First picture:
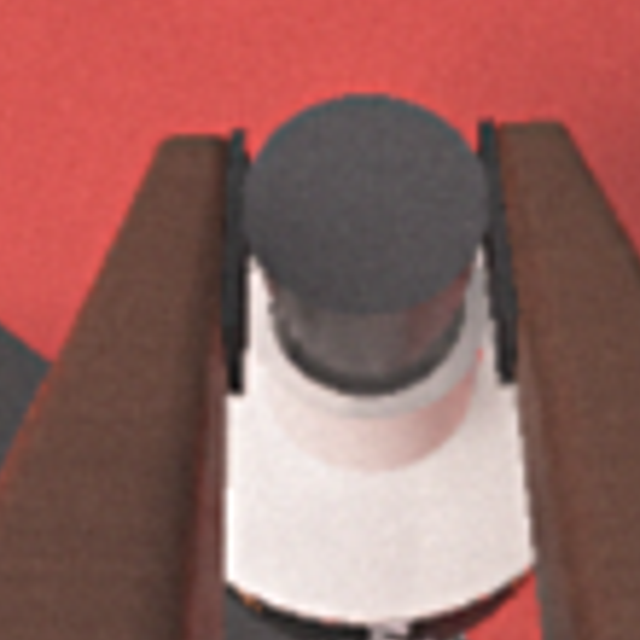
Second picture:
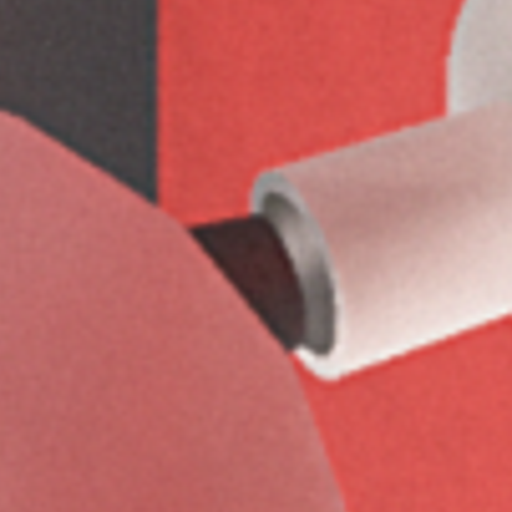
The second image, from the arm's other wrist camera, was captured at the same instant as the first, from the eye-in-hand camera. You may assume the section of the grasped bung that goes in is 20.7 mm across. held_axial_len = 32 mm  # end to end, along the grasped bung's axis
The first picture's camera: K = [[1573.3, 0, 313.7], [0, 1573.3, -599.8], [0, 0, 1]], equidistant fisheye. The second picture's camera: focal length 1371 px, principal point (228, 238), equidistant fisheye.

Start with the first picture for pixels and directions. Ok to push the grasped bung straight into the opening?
Yes. It's lined up and straight, so push it straight in.

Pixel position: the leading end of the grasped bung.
(368, 301)

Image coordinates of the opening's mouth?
(367, 307)

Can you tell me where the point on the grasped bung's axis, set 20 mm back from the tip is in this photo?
(366, 243)

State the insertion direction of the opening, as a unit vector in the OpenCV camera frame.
[0.04, 0.76, 0.65]

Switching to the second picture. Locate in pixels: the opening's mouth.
(296, 275)

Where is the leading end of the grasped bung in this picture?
(275, 281)

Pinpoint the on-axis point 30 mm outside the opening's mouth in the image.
(62, 352)

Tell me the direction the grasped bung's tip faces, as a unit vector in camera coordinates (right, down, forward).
[0.91, -0.29, 0.30]

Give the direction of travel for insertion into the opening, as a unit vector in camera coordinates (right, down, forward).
[0.91, -0.29, 0.30]

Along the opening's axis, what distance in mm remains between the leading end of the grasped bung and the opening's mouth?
2.9 mm

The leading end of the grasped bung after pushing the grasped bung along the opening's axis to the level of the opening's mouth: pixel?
(296, 274)

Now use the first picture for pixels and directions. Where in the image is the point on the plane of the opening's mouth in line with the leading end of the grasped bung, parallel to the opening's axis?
(368, 308)
